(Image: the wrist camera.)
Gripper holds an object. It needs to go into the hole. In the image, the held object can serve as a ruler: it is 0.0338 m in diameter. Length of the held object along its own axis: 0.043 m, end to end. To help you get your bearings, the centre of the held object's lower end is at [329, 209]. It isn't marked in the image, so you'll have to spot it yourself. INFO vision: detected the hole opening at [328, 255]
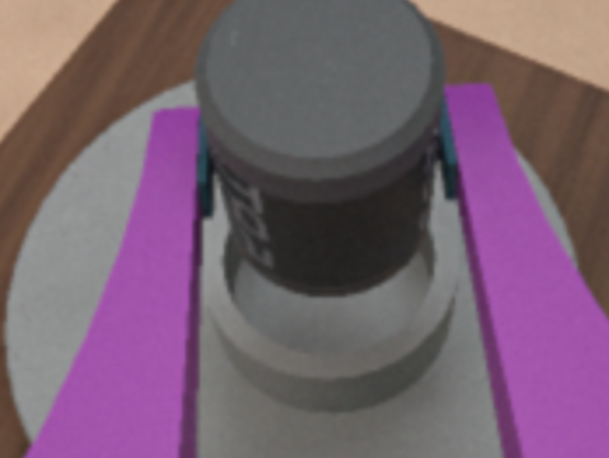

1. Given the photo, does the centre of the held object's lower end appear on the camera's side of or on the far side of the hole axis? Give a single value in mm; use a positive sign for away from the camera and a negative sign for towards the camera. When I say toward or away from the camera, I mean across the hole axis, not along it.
-1

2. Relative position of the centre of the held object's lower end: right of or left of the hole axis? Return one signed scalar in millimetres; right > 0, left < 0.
1

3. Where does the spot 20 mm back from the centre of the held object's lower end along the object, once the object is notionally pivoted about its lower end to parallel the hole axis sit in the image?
[323, 145]

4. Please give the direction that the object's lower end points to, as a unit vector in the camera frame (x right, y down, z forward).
[0.07, 0.46, 0.88]

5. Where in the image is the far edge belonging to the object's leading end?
[322, 134]

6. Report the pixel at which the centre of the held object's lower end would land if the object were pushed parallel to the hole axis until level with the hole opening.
[333, 261]

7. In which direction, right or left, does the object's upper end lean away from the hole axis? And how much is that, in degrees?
0.3° right

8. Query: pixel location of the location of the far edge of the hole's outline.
[320, 165]

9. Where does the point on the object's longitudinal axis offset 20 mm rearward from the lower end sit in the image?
[324, 148]

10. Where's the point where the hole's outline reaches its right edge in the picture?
[434, 246]

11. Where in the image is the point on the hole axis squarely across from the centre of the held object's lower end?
[323, 203]

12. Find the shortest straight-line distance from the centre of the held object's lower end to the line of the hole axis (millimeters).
2
